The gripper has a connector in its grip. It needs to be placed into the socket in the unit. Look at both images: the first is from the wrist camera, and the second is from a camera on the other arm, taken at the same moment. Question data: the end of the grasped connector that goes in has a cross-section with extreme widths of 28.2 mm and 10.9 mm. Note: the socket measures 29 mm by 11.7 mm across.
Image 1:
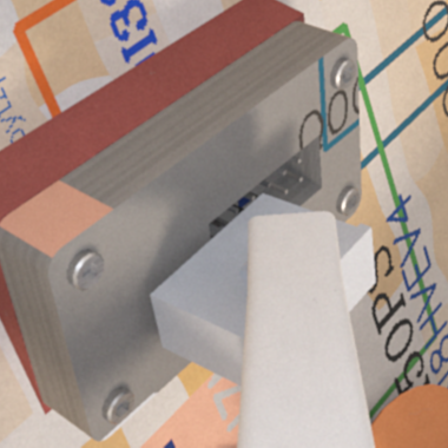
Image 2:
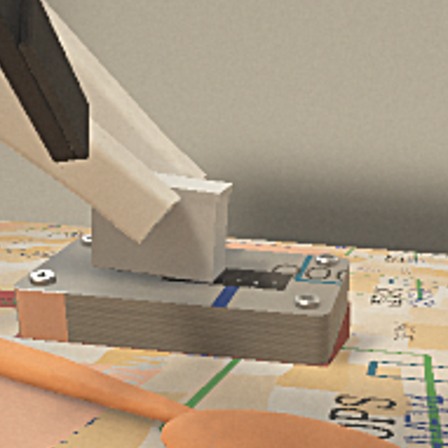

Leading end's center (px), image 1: (212, 266)
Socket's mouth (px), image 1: (269, 204)
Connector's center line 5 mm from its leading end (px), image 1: (237, 277)
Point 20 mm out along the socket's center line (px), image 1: (366, 249)
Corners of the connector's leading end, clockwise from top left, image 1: (148, 294), (261, 192), (268, 243), (161, 346)
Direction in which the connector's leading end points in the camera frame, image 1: [-0.78, -0.25, 0.57]
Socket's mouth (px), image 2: (228, 276)
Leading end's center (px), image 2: (159, 268)
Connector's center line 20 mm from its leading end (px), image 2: (161, 184)
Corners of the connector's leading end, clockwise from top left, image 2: (91, 267), (109, 254), (224, 270), (212, 283)
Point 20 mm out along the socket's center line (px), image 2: (226, 193)
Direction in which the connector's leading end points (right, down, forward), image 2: [-0.10, 0.92, 0.37]
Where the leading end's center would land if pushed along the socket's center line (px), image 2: (159, 273)
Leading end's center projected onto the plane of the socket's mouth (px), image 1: (207, 264)
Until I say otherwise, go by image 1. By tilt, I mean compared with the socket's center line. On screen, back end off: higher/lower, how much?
Higher, 4°
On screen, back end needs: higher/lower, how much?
Lower, 4°
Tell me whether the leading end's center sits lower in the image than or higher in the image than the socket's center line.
Lower
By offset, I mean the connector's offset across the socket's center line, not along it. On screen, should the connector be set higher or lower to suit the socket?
higher
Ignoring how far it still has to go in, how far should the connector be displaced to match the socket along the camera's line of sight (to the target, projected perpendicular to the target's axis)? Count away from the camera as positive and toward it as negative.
+8.9 mm
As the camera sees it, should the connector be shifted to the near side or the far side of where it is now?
the far side
